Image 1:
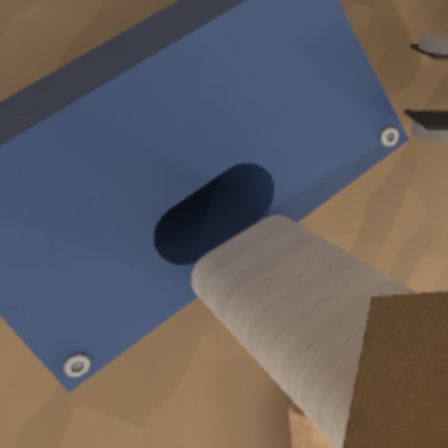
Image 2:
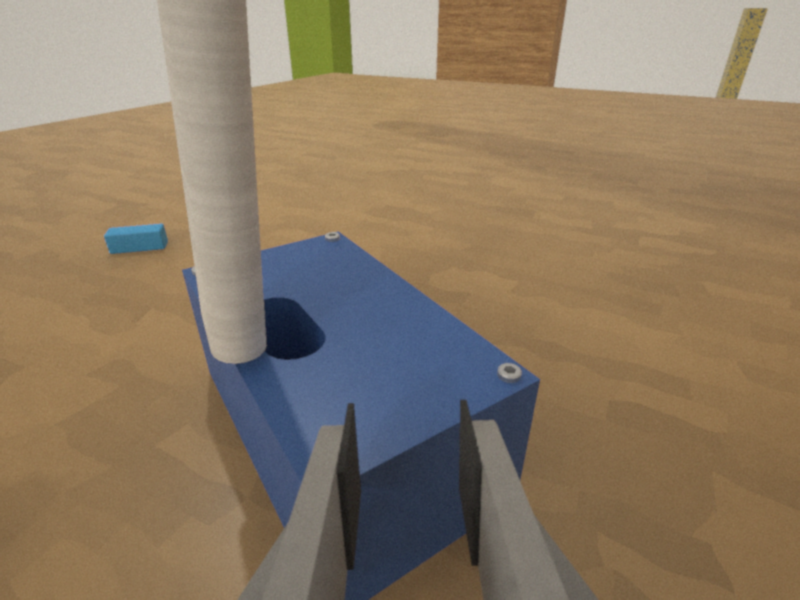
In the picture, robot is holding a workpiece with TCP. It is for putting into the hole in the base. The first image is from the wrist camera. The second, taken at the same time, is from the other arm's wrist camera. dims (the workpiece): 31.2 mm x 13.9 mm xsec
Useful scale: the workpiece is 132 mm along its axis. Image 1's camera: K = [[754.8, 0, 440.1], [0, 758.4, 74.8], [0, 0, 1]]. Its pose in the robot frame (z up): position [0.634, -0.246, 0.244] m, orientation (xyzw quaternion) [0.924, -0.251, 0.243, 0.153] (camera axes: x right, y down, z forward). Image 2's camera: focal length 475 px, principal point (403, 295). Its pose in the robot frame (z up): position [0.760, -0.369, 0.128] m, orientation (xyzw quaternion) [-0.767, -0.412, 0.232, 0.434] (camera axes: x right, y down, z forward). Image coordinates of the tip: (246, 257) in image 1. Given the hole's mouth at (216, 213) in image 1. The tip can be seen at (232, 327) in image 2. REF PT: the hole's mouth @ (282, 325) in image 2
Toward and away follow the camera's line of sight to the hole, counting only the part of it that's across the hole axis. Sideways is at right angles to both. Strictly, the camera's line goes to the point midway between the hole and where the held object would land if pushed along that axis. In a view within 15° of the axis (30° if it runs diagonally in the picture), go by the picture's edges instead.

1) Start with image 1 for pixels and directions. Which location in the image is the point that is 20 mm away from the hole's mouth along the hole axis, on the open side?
(238, 238)
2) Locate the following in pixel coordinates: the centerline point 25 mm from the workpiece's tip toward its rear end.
(279, 283)
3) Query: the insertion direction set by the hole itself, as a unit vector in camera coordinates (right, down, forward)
[-0.53, -0.16, 0.84]
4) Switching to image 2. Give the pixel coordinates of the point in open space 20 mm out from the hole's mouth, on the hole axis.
(273, 265)
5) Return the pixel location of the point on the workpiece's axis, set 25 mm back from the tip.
(224, 246)
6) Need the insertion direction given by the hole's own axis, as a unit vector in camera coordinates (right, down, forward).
[0.00, 0.86, 0.52]
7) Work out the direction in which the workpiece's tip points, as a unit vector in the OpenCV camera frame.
[-0.11, 0.84, 0.52]
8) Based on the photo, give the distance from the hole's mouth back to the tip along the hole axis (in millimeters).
4
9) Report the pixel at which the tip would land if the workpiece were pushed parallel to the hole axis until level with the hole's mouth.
(235, 340)
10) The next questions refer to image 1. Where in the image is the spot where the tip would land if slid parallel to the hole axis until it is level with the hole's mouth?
(241, 251)
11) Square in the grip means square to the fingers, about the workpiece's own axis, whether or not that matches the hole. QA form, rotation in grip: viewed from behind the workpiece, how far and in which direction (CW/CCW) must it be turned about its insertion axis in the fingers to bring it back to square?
15° CW
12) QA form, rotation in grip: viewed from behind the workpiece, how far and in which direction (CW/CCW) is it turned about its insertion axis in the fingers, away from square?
15° CCW
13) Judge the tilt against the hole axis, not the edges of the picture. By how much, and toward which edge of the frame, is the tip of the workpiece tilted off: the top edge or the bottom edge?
6° toward the bottom edge
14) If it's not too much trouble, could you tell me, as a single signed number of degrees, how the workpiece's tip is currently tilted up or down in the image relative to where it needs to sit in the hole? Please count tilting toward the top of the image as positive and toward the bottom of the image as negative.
-6°
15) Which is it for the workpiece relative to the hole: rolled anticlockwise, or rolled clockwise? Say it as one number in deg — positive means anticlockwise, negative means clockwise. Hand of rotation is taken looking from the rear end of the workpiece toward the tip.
-7
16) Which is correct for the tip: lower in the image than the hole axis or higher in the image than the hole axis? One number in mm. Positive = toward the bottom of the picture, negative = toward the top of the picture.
12
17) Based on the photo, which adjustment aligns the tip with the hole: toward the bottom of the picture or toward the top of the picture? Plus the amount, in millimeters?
12 mm up
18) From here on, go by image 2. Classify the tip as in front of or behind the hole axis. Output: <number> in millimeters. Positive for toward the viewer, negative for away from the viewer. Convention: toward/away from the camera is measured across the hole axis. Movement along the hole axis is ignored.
3
